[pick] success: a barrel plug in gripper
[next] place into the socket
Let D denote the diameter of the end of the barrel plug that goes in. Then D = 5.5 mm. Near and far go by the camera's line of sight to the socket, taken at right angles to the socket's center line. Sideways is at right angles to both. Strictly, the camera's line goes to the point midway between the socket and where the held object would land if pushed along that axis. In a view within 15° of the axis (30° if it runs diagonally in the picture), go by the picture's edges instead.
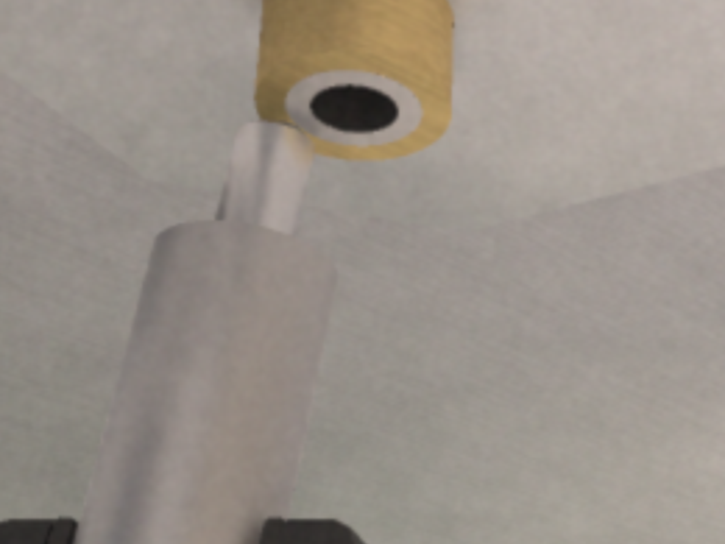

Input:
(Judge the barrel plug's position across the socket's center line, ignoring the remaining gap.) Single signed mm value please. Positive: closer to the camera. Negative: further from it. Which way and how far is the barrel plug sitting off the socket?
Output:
-2

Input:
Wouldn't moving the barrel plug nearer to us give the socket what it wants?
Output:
Yes

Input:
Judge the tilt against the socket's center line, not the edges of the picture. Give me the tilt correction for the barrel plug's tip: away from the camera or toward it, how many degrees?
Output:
Away from the camera, 4°

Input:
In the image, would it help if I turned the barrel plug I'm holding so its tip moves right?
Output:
No

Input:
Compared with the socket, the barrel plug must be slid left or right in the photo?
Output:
Right
